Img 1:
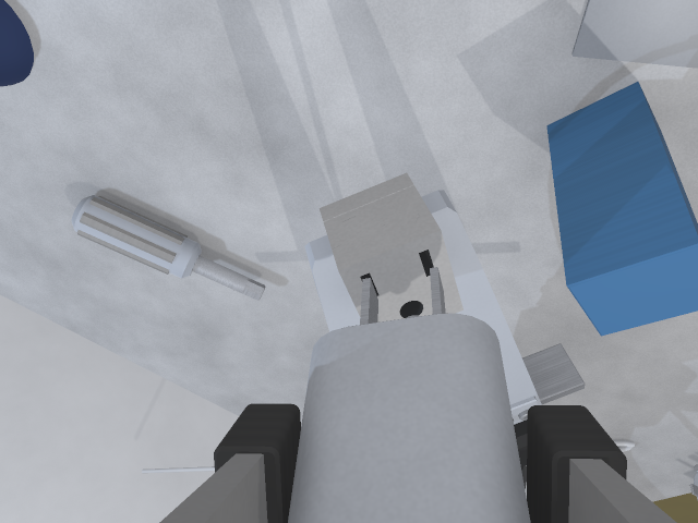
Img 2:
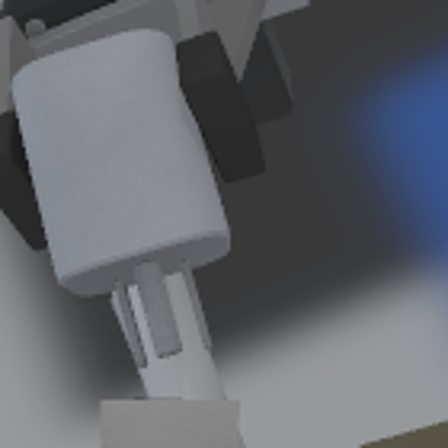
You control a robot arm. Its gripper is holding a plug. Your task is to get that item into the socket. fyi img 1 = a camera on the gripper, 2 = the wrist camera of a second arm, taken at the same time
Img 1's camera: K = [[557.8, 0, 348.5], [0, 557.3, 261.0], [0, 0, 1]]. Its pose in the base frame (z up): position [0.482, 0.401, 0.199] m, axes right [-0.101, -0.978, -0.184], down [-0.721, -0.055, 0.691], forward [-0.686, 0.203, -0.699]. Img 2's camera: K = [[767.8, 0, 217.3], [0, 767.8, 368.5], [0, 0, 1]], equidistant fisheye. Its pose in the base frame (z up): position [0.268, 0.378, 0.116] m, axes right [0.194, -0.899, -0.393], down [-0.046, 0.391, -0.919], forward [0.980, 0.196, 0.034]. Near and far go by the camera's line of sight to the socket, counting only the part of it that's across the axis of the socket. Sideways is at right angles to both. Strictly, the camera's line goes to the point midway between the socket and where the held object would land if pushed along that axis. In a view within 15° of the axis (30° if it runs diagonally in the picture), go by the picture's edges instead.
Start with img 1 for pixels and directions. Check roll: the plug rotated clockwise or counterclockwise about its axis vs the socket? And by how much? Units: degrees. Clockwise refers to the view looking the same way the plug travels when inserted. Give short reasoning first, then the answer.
Across its leading end, its midline runs from [373, 307] to [445, 296]
Matched to the socket, that would run from [374, 308] to [445, 295]
So it's rolled about 2° clockwise
Final answer: Clockwise, 2°

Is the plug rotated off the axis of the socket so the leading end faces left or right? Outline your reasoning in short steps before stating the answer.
Leading end at [408, 301]
30 mm back along its center line: [412, 441]
If it were straight, that would be at [464, 429]
The difference has a component of 53.3 px left
At about 6.46 px/mm, that's 53.3 / 6.46 = 8.3 mm
Its back end leans asin(8.3 / 30) = 16° that way, so its leading end points right
Final answer: Right

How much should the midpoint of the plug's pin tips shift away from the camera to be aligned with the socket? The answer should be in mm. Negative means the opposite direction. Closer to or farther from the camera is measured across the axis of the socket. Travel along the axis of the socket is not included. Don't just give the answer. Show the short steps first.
Img 1: leading end at [408, 301], socket at [404, 291]
Img 2: leading end at [173, 356], socket at [173, 399]
Let g be the gap along the axis, d the offset away from img 1's camera, and s the offset to the right in img 1
s ≈ -0.1 mm
In img 1 it looks 2.1 mm out along the axis: 0.7 g + 0.72 d = 2.1
In img 2 it looks 7.7 mm out along the axis: 1.0 g - 0.01 d = 7.7
Solving: g = 7.7 mm, d = -4.5 mm
Final answer: 4.5
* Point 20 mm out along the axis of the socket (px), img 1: [435, 361]
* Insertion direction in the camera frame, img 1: [-0.20, -0.60, 0.77]
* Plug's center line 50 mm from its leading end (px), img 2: [104, 104]
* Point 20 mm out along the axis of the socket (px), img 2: [174, 284]
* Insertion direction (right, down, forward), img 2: [0.00, 1.00, -0.03]
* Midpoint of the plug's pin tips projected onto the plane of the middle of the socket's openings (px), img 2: [173, 399]
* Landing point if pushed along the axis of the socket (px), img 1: [398, 277]
